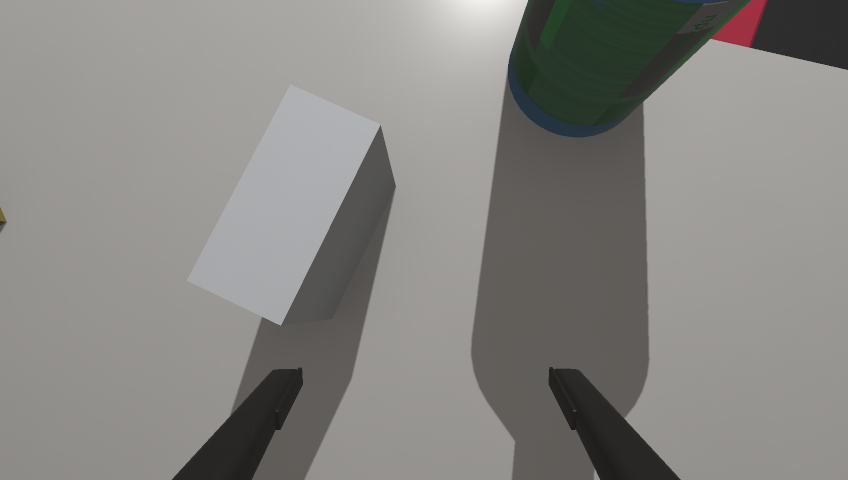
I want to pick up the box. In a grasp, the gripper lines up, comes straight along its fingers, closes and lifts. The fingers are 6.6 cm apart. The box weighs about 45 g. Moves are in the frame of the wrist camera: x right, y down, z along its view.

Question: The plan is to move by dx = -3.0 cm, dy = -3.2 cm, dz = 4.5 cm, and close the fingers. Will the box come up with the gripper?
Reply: No

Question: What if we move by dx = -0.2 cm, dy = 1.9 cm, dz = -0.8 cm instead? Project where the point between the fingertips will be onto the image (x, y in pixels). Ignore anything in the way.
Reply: (416, 461)

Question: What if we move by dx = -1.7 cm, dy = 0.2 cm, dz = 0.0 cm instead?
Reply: (361, 384)

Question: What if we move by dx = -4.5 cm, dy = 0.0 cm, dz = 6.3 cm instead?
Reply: (312, 331)

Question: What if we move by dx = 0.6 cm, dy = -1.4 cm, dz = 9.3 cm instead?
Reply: (437, 287)
